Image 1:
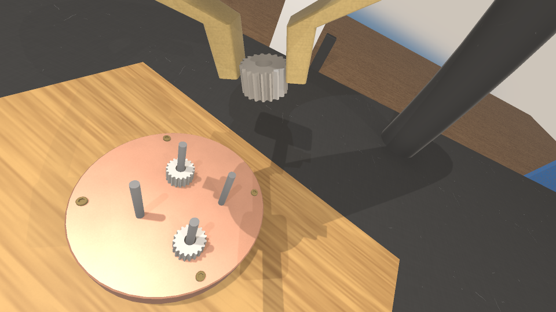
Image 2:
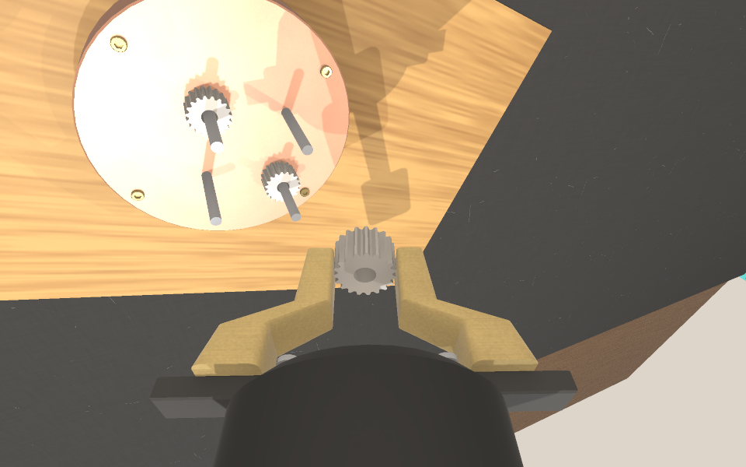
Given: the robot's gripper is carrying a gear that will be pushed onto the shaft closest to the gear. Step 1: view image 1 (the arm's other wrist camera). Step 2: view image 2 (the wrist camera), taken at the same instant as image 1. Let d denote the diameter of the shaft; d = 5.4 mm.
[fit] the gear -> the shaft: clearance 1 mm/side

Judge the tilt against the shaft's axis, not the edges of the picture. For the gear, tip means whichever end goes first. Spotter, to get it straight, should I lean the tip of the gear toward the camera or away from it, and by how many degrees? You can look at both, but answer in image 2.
Toward the camera, 8.5°

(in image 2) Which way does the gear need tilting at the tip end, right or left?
Left
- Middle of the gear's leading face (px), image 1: [265, 89]
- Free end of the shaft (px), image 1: [232, 174]
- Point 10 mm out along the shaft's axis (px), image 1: [235, 166]
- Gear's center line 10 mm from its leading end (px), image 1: [264, 69]
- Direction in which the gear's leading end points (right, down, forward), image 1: [0.01, 0.70, 0.71]
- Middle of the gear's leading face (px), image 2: [364, 248]
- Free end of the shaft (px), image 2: [307, 150]
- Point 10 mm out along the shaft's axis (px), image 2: [313, 161]
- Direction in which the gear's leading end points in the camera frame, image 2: [-0.03, -0.68, 0.73]
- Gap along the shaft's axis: 72 mm
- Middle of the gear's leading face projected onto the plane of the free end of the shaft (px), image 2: [307, 148]
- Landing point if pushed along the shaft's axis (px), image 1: [232, 173]
